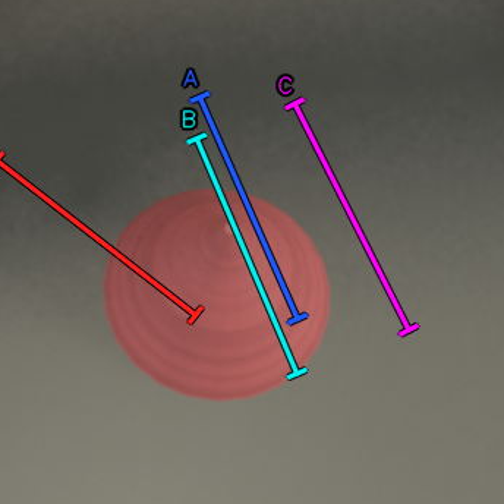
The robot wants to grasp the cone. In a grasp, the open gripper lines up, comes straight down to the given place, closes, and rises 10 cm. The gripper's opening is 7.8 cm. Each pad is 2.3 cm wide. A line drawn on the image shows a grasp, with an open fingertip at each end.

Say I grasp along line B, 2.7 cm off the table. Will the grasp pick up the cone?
No
